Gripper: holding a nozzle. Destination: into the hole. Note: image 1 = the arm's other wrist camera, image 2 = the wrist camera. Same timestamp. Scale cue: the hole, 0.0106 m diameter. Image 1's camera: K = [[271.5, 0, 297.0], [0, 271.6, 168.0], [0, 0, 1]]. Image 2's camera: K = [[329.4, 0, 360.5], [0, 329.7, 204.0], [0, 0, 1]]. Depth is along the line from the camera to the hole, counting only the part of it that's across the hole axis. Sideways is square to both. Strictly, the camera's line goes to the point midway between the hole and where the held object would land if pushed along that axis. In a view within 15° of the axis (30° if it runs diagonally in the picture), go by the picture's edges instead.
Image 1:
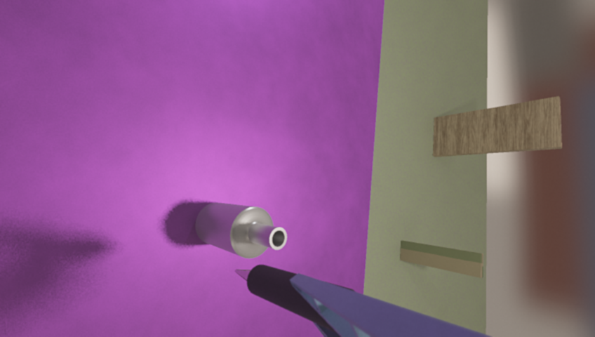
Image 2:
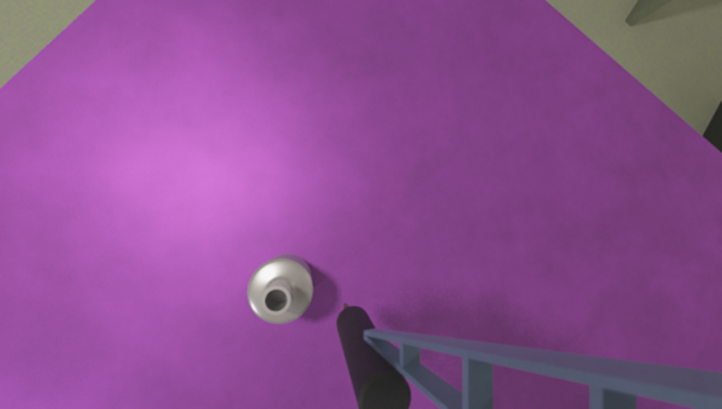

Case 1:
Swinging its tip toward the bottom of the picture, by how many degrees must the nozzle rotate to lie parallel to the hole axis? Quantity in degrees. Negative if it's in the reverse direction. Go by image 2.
6
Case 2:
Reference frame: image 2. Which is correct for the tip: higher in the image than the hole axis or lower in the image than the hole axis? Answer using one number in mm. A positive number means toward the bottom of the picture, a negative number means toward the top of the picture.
2.7
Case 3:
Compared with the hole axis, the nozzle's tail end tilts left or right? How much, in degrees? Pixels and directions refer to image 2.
0 degrees
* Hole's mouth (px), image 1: [278, 238]
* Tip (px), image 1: [236, 270]
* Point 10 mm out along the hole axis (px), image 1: [288, 241]
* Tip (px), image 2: [345, 304]
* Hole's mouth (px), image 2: [276, 300]
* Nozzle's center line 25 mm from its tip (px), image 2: [352, 322]
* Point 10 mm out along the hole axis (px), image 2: [274, 304]
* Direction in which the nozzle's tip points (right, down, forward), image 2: [-0.17, 0.00, 0.99]
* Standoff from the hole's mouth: 1.5 mm
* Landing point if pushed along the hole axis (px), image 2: [345, 303]
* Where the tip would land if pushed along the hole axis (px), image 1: [234, 270]
